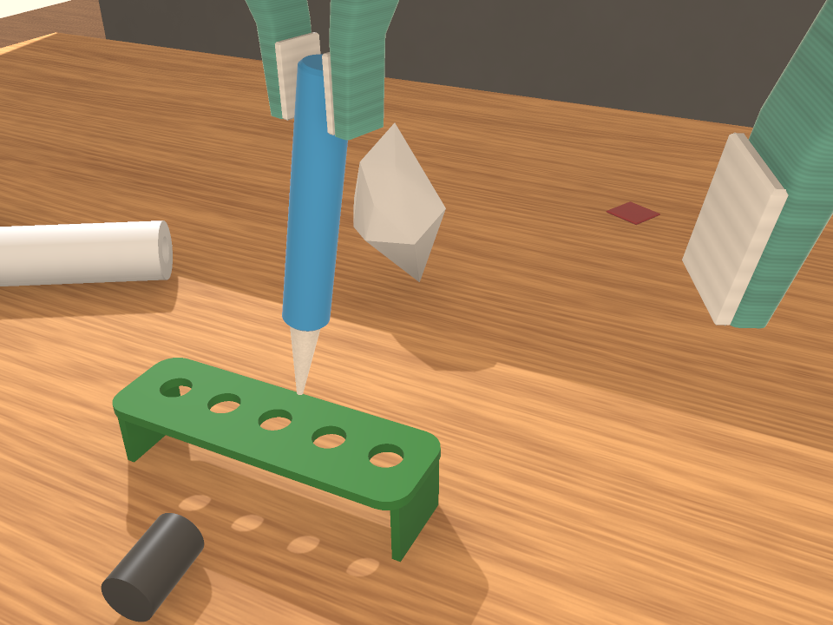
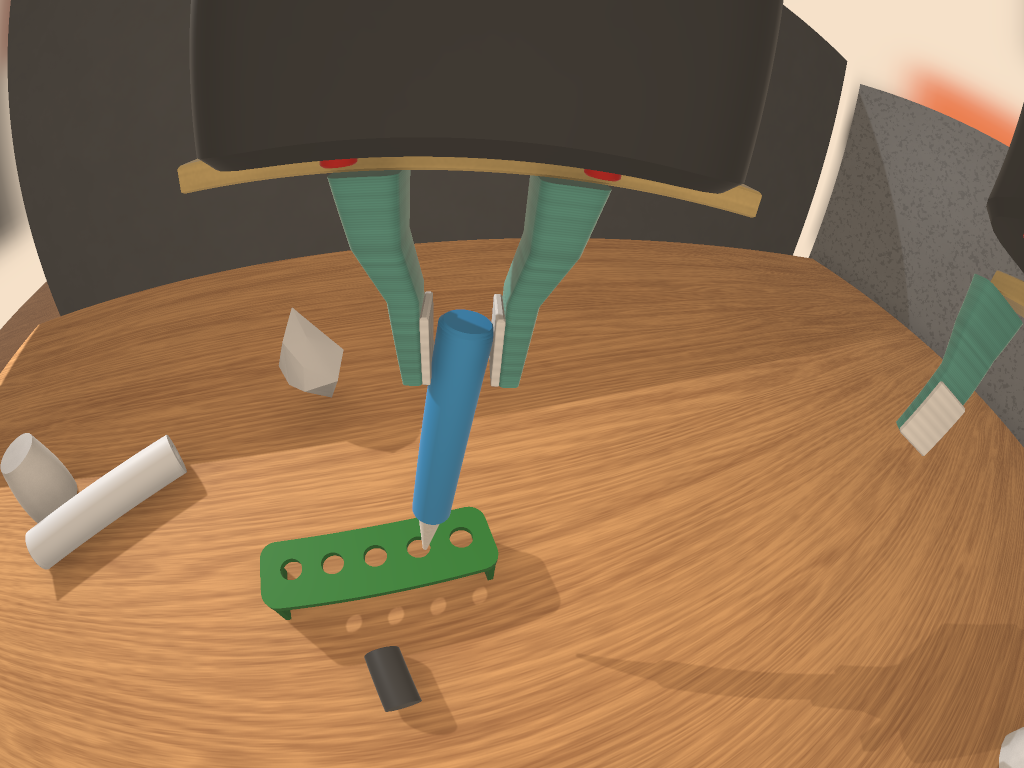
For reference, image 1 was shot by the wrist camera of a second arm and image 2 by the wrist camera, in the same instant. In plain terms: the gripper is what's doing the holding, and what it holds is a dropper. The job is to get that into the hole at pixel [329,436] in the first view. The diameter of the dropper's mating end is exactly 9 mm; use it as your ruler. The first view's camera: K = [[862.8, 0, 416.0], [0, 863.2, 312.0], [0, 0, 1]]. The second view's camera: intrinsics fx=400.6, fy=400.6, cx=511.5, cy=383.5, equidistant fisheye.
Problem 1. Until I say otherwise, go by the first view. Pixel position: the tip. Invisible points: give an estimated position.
[299, 393]

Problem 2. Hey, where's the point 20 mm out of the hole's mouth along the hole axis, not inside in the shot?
[324, 386]

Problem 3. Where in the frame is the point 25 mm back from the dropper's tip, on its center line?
[305, 322]

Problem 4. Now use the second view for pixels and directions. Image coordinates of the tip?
[425, 547]

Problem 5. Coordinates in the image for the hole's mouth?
[418, 546]

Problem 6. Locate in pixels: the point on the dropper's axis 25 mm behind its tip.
[430, 512]

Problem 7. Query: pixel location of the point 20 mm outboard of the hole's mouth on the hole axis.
[414, 526]

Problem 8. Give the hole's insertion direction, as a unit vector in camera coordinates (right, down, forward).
[-0.10, 0.76, 0.64]

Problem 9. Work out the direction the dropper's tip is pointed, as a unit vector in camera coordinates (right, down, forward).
[-0.24, 0.79, 0.57]

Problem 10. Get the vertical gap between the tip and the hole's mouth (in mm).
28

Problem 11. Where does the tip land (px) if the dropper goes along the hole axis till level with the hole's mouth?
[430, 575]

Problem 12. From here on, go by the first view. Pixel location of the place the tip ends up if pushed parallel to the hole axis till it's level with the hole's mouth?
[307, 467]

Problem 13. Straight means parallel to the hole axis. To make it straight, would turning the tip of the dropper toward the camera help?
Yes

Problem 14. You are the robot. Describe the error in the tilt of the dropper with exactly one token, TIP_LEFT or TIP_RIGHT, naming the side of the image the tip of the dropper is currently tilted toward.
TIP_LEFT

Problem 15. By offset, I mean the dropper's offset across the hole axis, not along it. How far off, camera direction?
13 mm too close to the camera.

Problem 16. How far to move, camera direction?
13 mm away from the camera.
